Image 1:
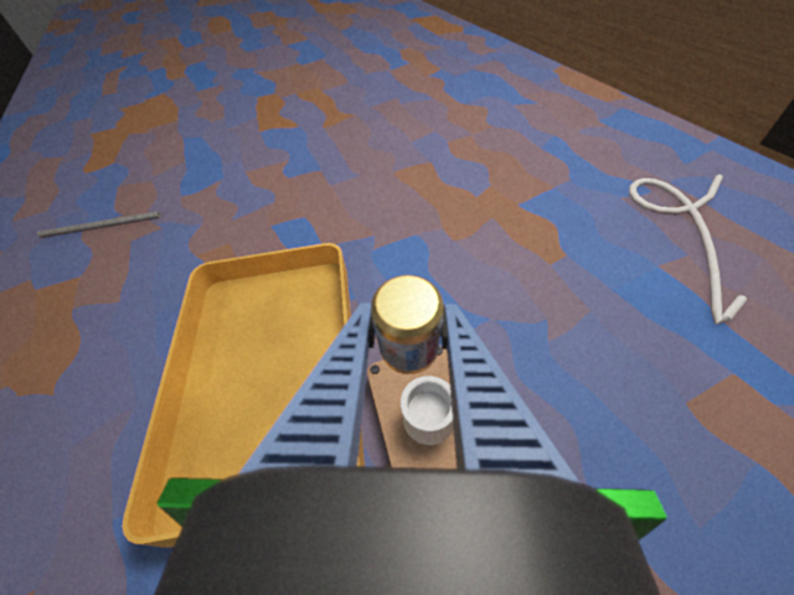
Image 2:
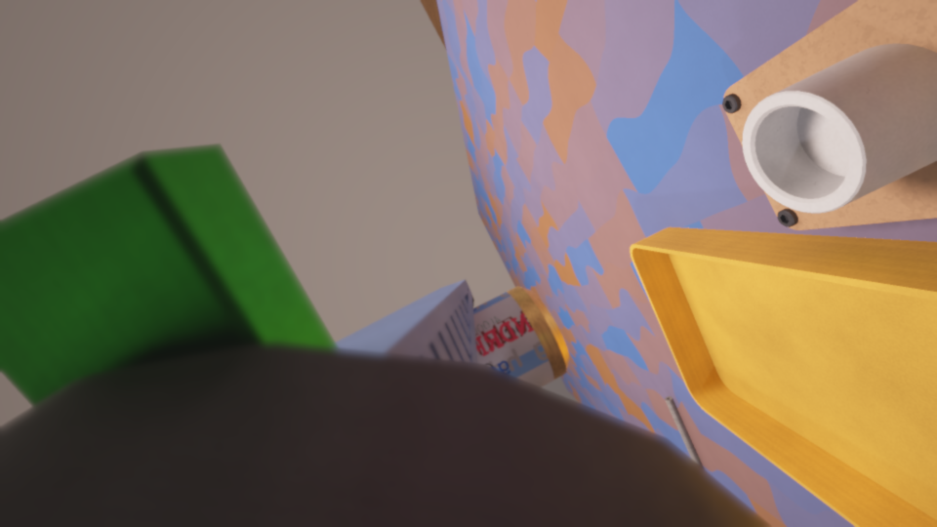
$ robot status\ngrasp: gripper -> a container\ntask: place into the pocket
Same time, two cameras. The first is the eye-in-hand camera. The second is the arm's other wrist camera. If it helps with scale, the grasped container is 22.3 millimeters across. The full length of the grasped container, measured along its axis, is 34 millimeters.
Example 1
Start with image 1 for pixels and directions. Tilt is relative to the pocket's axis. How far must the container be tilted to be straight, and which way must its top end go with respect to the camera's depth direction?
6 degrees, top end away from the camera
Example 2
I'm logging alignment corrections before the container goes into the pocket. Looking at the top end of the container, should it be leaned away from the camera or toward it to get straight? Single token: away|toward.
away
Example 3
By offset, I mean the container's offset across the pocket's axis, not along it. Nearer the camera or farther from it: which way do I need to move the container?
Farther from it.
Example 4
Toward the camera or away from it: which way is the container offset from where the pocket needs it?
Toward
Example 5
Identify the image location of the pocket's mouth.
[428, 402]
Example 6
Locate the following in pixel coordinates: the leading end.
[409, 348]
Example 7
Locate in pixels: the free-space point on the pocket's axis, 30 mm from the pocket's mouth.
[428, 377]
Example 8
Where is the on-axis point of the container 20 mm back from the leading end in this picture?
[407, 323]
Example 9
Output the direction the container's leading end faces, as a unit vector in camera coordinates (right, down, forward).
[0.05, 0.53, 0.84]
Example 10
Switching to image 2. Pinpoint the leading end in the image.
[547, 325]
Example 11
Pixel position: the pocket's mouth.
[793, 155]
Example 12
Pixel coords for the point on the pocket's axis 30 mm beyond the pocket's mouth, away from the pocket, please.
[683, 209]
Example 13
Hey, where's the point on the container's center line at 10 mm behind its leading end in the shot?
[509, 345]
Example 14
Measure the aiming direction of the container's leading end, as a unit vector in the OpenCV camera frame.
[0.89, -0.44, 0.10]
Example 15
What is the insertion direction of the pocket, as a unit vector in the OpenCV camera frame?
[0.90, -0.44, -0.01]
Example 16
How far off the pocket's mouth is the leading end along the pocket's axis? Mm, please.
73 mm
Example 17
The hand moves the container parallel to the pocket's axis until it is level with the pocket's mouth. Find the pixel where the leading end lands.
[832, 186]
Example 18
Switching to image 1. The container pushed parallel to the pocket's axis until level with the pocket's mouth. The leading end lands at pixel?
[415, 417]
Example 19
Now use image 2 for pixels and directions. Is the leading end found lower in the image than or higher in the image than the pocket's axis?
lower
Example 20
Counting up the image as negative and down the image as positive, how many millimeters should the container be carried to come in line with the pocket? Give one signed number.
-10 mm
